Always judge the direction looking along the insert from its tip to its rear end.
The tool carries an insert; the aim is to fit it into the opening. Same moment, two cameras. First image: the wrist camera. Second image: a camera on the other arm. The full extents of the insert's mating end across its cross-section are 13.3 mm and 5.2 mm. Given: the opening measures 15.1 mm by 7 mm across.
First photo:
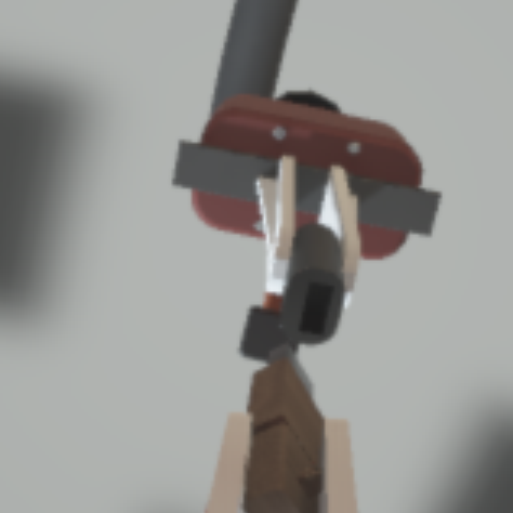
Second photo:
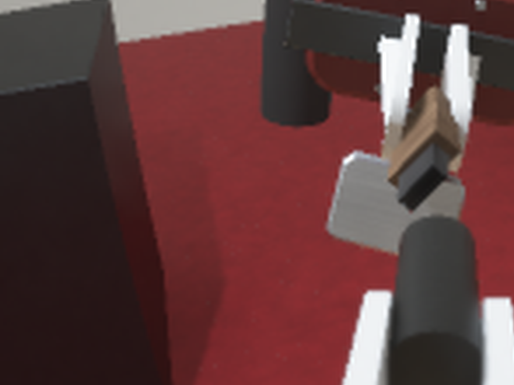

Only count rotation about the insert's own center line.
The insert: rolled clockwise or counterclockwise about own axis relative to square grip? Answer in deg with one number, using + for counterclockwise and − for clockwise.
-31
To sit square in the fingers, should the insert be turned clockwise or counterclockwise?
Counterclockwise
